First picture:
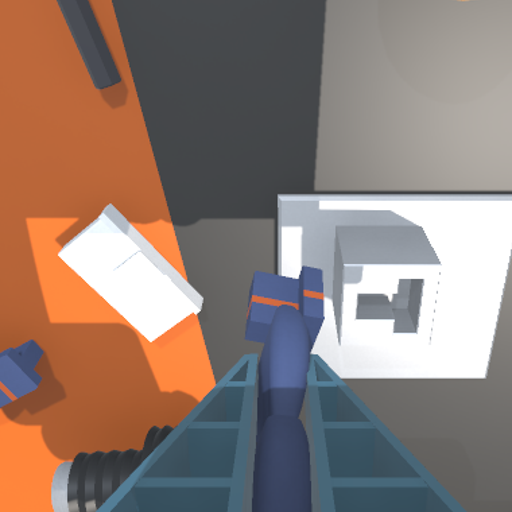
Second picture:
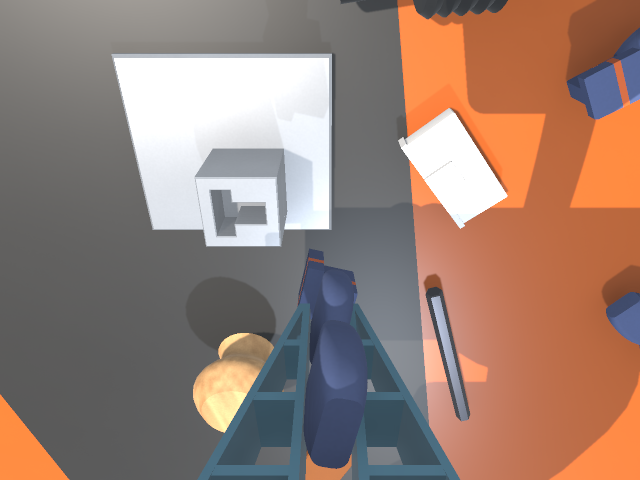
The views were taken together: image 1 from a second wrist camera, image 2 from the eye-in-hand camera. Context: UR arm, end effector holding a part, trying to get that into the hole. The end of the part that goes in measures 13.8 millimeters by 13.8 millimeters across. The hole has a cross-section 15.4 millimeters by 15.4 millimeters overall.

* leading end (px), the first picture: (283, 285)
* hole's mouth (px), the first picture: (388, 307)
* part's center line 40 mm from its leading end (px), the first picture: (277, 443)
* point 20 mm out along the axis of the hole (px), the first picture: (403, 353)
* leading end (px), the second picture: (327, 274)
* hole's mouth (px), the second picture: (239, 214)
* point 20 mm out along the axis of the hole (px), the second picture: (226, 250)
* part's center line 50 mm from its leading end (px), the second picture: (333, 382)
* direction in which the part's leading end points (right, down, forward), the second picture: [-0.03, -0.31, 0.95]
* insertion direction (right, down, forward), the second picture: [0.00, -0.52, 0.86]
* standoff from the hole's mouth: 12.7 mm
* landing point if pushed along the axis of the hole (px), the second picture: (327, 250)
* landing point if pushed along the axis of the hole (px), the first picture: (283, 259)
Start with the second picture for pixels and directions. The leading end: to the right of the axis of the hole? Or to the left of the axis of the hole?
right
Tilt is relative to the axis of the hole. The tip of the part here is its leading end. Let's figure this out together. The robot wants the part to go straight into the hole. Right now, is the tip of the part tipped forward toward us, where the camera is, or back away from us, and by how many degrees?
Back away from us, 13 degrees.
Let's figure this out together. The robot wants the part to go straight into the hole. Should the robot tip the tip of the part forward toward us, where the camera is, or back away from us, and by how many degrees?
Forward toward us, 13 degrees.
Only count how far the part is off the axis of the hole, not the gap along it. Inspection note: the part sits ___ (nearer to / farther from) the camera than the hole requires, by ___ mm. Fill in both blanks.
Farther from, 7.7 mm
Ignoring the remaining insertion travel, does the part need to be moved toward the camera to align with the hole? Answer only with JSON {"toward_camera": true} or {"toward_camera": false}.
{"toward_camera": true}
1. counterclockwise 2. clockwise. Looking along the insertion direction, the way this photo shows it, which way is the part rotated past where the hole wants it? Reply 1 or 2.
2
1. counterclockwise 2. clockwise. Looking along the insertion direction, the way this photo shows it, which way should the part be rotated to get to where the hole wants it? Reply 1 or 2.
1
